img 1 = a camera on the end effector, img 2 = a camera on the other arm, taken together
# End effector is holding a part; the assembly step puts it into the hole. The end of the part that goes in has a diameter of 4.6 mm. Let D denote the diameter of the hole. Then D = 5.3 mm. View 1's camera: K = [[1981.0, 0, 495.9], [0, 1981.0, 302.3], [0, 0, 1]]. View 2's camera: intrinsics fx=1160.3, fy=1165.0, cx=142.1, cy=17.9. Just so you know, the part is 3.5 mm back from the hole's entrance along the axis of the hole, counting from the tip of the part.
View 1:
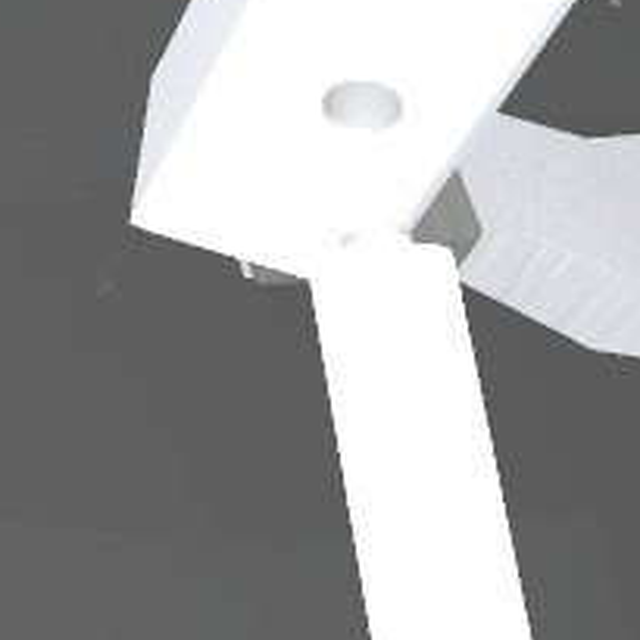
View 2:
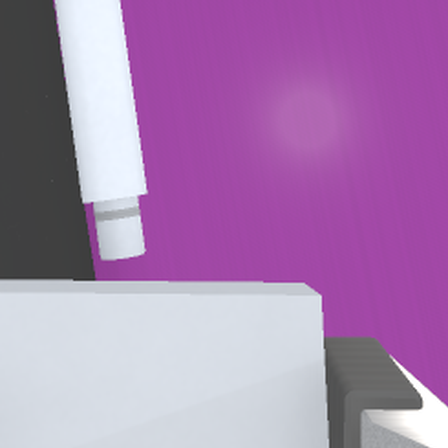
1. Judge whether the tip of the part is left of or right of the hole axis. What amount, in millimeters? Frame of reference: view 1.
1 mm right
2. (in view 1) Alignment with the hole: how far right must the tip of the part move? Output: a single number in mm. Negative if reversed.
-1
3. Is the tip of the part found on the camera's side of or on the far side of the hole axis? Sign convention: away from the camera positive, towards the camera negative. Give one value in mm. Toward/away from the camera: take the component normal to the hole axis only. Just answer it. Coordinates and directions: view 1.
3
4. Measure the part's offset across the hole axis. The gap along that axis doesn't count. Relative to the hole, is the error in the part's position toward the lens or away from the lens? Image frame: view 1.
Away from the lens
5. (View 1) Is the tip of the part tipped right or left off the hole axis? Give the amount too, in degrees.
12° left
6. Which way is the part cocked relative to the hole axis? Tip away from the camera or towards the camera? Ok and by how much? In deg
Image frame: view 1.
15° towards
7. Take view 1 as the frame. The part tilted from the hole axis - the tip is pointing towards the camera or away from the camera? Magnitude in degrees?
15° towards
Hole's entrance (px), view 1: [362, 109]
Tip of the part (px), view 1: [365, 184]
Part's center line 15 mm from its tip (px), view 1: [405, 393]
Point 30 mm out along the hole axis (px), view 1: [339, 495]
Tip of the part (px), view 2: [123, 256]
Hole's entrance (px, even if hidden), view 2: [152, 293]
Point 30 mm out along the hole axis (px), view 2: [153, 22]
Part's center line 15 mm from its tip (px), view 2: [102, 110]
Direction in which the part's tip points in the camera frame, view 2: [0.14, 0.99, -0.10]
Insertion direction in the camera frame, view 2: [-0.01, 0.92, -0.39]
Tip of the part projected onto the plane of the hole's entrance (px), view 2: [122, 290]
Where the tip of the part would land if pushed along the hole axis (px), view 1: [368, 145]
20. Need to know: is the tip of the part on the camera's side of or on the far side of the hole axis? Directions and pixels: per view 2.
Camera's side
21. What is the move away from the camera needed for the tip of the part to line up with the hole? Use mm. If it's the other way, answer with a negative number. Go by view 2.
2
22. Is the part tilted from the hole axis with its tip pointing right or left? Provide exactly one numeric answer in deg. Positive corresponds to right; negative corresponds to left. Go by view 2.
9
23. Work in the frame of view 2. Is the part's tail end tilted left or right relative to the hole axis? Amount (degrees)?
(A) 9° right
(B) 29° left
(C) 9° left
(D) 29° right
C
